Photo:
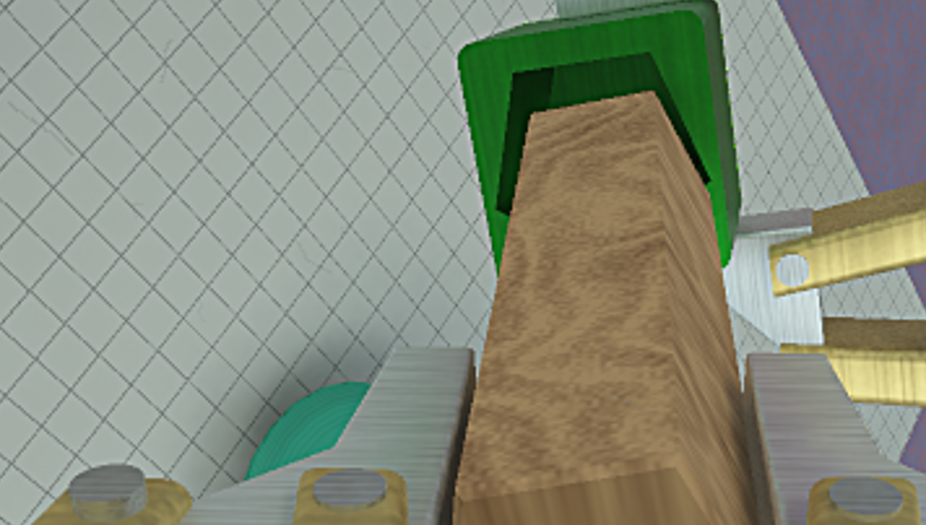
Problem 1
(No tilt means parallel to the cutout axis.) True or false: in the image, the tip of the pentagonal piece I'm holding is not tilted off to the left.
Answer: False
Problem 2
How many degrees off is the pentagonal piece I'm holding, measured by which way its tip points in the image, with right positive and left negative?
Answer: -7°
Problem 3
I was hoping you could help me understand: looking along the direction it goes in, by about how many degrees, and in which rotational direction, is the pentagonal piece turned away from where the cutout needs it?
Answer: 2° counterclockwise
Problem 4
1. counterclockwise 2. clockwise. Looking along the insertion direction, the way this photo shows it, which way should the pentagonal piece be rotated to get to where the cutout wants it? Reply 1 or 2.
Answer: 2
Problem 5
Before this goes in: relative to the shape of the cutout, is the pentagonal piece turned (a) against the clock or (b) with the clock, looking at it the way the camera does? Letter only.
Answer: a
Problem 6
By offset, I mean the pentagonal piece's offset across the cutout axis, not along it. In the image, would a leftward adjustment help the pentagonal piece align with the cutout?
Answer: Yes
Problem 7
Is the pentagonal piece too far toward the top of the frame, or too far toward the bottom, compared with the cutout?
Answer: Too far toward the bottom
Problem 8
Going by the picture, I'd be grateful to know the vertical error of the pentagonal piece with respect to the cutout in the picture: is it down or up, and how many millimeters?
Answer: Down, 2 mm
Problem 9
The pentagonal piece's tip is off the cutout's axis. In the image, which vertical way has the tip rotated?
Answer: Up
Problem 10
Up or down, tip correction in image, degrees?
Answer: Down 9°
